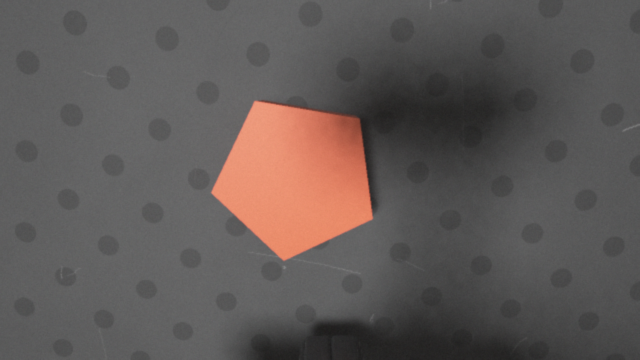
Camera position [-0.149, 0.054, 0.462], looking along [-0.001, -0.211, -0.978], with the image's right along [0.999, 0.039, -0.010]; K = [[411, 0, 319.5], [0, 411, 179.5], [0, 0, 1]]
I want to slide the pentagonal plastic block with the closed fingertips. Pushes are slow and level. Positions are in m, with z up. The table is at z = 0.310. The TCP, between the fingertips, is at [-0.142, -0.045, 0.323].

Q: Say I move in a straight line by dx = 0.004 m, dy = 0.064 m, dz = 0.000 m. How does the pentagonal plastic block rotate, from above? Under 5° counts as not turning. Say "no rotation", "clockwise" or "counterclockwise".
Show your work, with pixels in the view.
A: The push goes from [331, 357] to [350, 196].
In the view, it goes mostly up.
The center of mass is at [298, 175].
The push's line passes right of the center of mass.
Pushing up, right of the center of mass, turns it counterclockwise.
Answer: counterclockwise
